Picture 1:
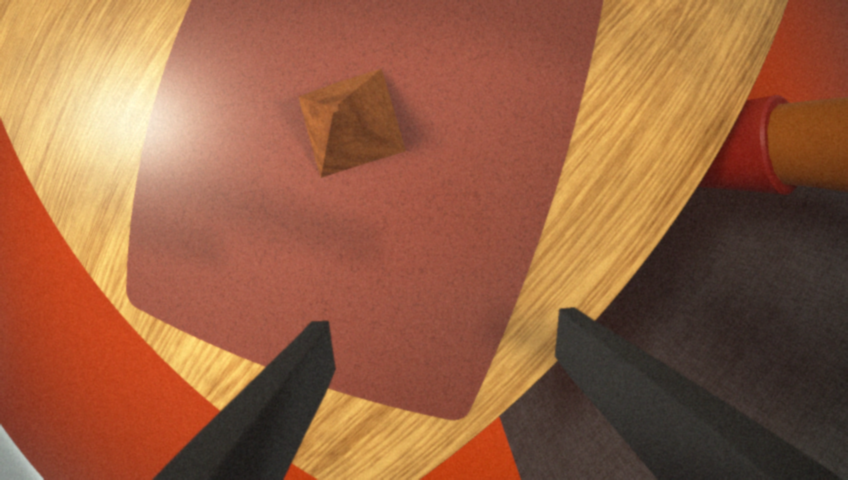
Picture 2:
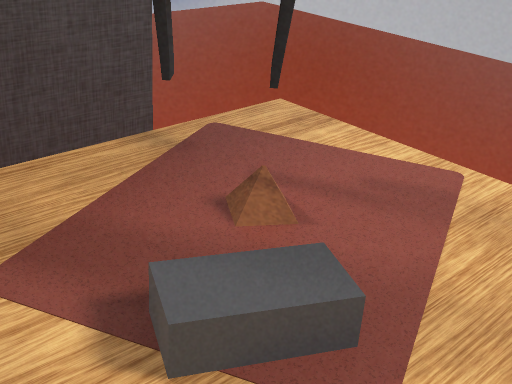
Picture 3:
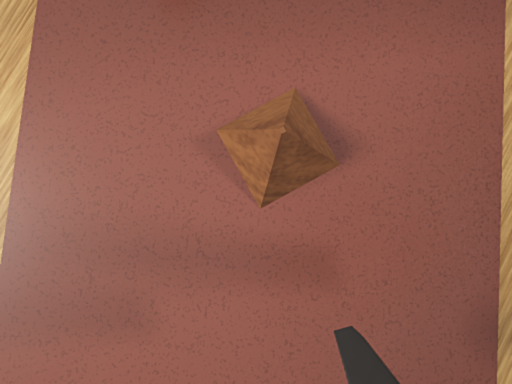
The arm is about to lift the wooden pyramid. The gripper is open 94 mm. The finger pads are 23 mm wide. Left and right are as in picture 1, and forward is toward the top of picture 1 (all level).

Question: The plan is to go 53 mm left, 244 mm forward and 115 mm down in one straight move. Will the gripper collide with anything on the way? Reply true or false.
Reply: true
